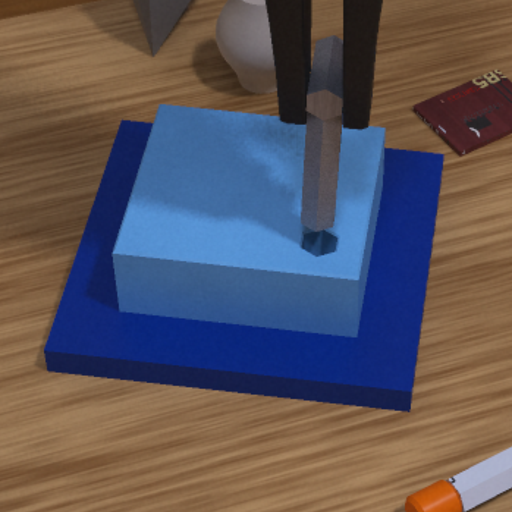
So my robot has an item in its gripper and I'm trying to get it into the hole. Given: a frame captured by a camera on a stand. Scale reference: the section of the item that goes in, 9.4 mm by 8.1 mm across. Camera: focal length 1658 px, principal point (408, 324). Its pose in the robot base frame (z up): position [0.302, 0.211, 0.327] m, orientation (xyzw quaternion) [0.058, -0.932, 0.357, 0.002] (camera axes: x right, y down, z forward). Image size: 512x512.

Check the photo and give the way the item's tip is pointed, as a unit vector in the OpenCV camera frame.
[-0.09, 0.66, 0.75]
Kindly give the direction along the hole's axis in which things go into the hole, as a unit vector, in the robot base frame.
[0.00, 0.00, -1.00]
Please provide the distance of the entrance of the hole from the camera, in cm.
41.6 cm
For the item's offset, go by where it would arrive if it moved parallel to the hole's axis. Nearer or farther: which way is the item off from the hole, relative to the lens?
Farther
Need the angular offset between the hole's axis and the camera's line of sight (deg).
44.5
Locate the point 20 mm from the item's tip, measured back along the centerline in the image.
(321, 161)
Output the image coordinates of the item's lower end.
(317, 220)
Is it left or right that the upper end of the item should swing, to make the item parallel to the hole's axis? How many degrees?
2.4° left
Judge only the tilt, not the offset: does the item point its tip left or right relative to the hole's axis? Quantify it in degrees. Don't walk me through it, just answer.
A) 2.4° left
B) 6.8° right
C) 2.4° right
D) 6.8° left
A
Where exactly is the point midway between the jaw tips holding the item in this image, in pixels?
(326, 114)
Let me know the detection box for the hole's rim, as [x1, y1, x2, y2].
[301, 228, 337, 254]
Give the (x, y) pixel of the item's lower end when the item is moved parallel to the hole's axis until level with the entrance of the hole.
(317, 238)
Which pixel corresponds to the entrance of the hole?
(319, 241)
